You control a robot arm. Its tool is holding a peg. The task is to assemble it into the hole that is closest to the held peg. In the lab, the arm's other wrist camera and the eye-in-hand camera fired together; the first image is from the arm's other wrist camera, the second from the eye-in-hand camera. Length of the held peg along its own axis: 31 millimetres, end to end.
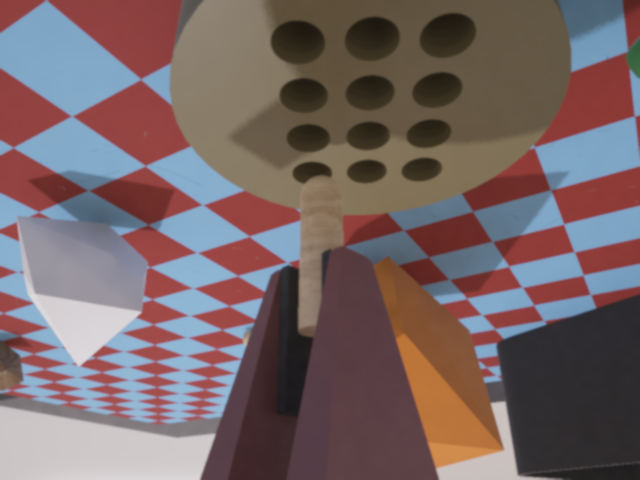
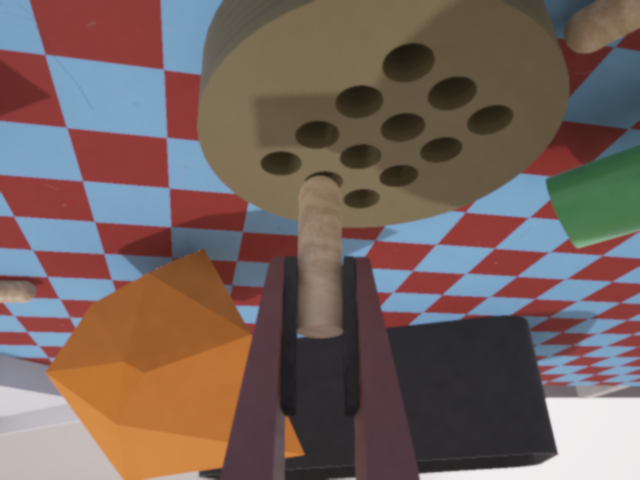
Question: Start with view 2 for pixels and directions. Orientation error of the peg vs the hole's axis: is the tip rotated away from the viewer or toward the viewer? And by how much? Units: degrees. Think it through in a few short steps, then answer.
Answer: If it were straight, the peg would be seen about 56° from end-on
It's seen about 58° from end-on
Its rear end leans 58 - 56 = 2° away from the viewer, so its tip points toward the viewer
=> 2 degrees toward
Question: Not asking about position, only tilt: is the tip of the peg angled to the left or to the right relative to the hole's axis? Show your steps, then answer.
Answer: Tip at (319, 179)
30 mm back along its center line: (319, 326)
If it were straight, that would be at (327, 324)
The difference has a component of 7.6 px to the left
At about 5.76 px/mm, that's 7.6 / 5.76 = 1.3 mm
Its rear end leans asin(1.3 / 30) = 2° that way, so its tip points to the right
=> right
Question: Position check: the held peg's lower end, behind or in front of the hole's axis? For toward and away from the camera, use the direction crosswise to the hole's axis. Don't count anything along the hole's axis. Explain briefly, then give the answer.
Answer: View 2: tip at (319, 179), hole at (317, 135)
View 1: tip at (321, 179), hole at (308, 138)
Let g be the gap along the axis, d the offset away from view 2's camera, and s the offset to the right in view 2
s ≈ 0.1 mm
In view 2 it looks 8.6 mm out along the axis: 0.78 g + 0.62 d = 8.6
In view 1 it looks 2.7 mm across the axis (right is positive): 0.72 d + 0.69 s = 2.7
Solving: g = 8.1 mm, d = 3.7 mm
=> behind
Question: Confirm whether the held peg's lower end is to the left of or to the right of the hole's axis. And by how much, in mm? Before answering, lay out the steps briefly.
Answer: Tip at (319, 179), hole at (317, 135)
Gap along the axis ≈ 8.1 mm
Pushed straight in, it lands at (318, 146)
Its miss has a component of 0.4 px to the right
Scale that way ≈ 4.94 px/mm
Offset = 0.4 / 4.94 = 0.1 mm
=> 0.1 mm right
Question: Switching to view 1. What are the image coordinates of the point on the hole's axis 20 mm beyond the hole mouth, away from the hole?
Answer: (307, 224)
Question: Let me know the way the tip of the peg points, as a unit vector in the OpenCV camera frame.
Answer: [0.00, -0.90, 0.43]
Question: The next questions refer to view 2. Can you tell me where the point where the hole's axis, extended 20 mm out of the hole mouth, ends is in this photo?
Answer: (321, 222)
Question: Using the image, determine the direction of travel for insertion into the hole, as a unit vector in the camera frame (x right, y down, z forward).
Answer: [-0.04, -0.89, 0.46]
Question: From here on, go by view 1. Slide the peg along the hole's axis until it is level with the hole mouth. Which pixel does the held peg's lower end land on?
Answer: (321, 146)
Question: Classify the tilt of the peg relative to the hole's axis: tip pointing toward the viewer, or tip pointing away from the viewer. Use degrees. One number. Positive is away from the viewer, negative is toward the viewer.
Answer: -3
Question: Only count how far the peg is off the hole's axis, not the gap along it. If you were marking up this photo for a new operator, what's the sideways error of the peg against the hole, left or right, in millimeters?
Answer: Right, 2.6 mm
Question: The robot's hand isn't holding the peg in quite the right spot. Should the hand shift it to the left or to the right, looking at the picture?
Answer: It should shift it to the left.
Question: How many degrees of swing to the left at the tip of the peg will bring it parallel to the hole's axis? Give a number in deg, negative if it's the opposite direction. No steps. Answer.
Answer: 0
